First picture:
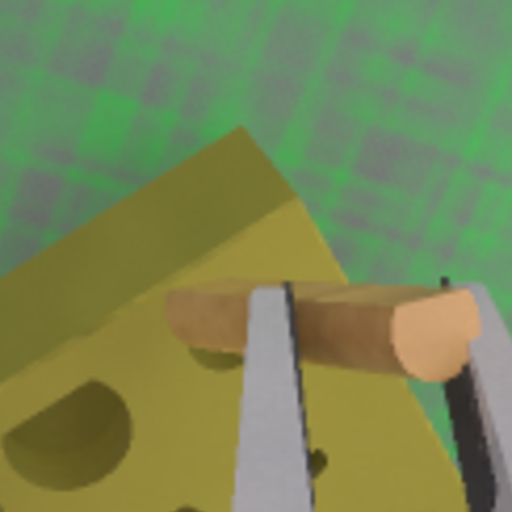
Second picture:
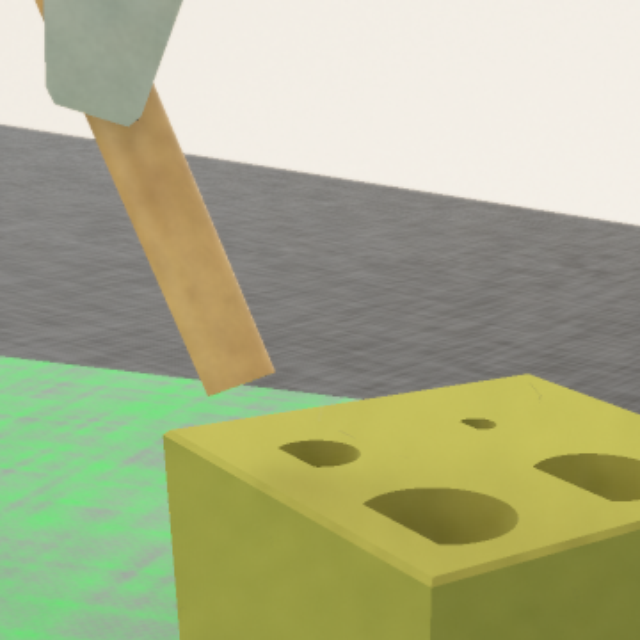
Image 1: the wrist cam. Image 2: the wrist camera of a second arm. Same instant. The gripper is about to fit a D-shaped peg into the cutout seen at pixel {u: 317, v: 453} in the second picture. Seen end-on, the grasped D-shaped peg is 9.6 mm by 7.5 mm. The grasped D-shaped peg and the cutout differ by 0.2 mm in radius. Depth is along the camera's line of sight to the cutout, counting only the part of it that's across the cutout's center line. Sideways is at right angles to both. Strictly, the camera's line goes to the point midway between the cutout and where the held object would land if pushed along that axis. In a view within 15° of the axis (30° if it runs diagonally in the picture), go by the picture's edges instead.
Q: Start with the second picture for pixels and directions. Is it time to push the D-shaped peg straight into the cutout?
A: Not yet. Tilt the D-shaped peg's back end 21° right and 16° to the near side, pivoting on its tip. Turn it 27° counterclockwise, as seen from its back end. Move the D-shaped peg 8.9 mm right and 5.0 mm to the far side. Then push it straight in.

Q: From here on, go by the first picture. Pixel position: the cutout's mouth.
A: [225, 335]

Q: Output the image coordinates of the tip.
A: [202, 307]

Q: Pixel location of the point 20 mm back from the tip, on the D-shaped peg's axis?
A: [286, 314]

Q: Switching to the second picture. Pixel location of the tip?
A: [233, 387]

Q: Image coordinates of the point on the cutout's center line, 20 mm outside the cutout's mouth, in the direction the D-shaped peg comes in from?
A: [312, 279]

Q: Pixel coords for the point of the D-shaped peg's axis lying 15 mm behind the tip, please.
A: [175, 251]

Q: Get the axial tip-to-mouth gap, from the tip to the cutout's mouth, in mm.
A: 9.2

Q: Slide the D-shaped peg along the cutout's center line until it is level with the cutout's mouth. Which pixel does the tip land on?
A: [238, 467]

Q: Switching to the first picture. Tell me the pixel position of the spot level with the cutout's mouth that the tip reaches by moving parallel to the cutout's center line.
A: [185, 275]
